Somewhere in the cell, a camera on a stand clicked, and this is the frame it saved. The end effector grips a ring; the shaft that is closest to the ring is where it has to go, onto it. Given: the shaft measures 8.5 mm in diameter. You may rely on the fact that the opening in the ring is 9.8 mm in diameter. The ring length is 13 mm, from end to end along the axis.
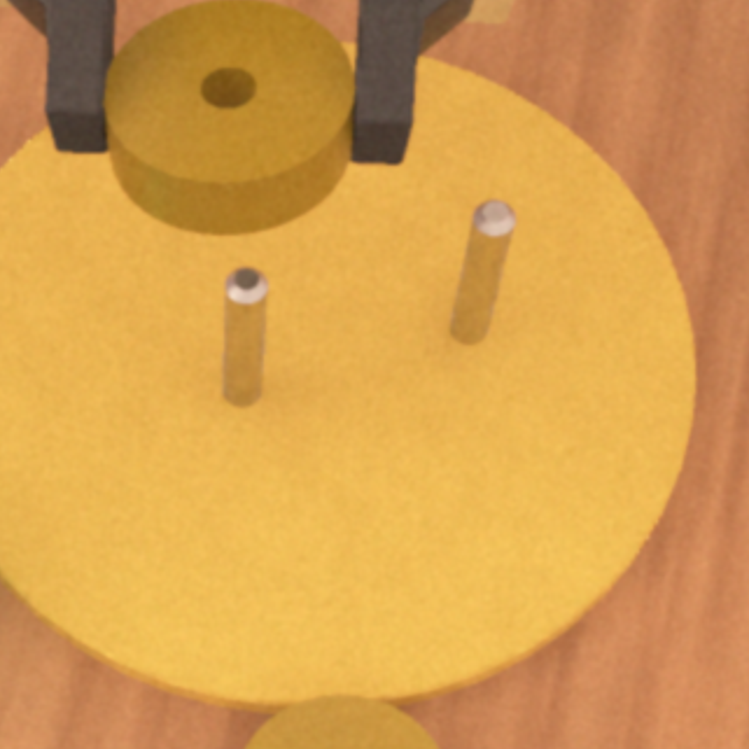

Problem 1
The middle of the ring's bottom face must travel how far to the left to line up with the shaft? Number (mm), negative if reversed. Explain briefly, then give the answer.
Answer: Leading end at [230, 143], shaft at [246, 279]
Gap along the axis ≈ 39.2 mm
Pushed straight on, it lands at [227, 277]
Its miss has a component of 19.2 px to the left
Scale that way ≈ 5.09 px/mm
Offset = 19.2 / 5.09 = 3.8 mm
Answer: -3.8
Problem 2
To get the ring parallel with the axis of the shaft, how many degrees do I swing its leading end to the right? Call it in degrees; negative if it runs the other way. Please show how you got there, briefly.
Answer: Leading end at [230, 143]
10 mm back along its center line: [229, 100]
If it were straight, that would be at [231, 105]
The difference has a component of 2.6 px to the left
At about 5.81 px/mm, that's 2.6 / 5.81 = 0.4 mm
Its upper end leans asin(0.4 / 10) = 2° that way, so its leading end points to the right
Answer: -2
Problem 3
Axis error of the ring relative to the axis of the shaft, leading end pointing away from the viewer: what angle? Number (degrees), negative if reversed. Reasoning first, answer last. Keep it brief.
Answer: Leading end at [230, 143]
10 mm back along its center line: [229, 100]
If it were straight, that would be at [231, 105]
The difference has a component of 5.3 px away from the viewer
At about 4.74 px/mm, that's 5.3 / 4.74 = 1.1 mm
Its upper end leans asin(1.1 / 10) = 6° that way, so its leading end points toward the viewer
Answer: -6
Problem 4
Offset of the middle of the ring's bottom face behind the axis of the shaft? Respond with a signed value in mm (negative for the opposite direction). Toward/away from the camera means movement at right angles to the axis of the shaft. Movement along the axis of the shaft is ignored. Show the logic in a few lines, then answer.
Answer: Leading end at [230, 143], shaft at [246, 279]
Gap along the axis ≈ 39.2 mm
Pushed straight on, it lands at [227, 277]
Its miss has a component of 1.6 px away from the viewer
Scale that way ≈ 4.32 px/mm
Offset = 1.6 / 4.32 = 0.4 mm
Answer: 0.4
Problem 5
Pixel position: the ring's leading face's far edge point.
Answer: [234, 55]
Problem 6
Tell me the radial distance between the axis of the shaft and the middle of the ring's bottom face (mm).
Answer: 3.8 mm
